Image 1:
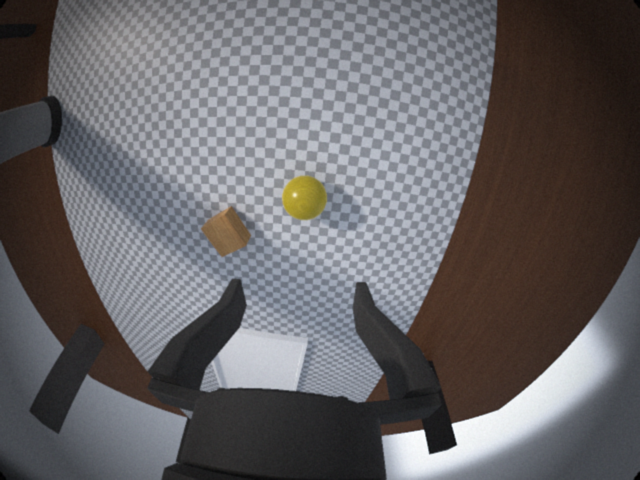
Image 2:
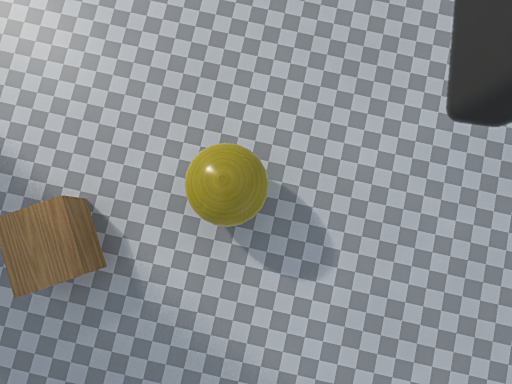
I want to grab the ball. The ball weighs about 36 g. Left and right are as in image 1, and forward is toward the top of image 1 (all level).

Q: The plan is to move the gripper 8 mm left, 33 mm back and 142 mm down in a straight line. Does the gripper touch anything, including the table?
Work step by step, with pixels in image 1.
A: Path of the gripper's tip: [298, 295] to [302, 227]
Height above the table: 177 mm to 35 mm
Nothing is in the way.
Answer: No
